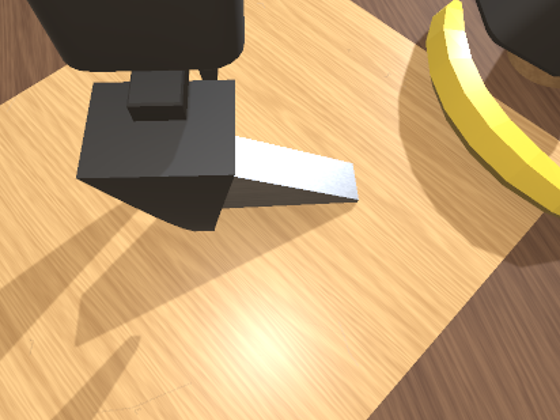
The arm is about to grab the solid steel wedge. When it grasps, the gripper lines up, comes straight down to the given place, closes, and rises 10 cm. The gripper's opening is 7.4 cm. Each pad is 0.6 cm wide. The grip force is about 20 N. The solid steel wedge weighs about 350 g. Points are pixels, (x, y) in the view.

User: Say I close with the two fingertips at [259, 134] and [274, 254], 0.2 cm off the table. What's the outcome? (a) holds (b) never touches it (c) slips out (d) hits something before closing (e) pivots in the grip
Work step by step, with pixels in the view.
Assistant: Way in: clear.
The fingers overlap it by 2.5 cm from their tips.
Width at the pads: 2.2 cm
Once gripped, the pads press on it head-on.
Weight: about 350 g
Center of mass: [255, 175], 0.5 cm horizontally from the middle of where it's gripped
The pads can hold that.
Answer: a
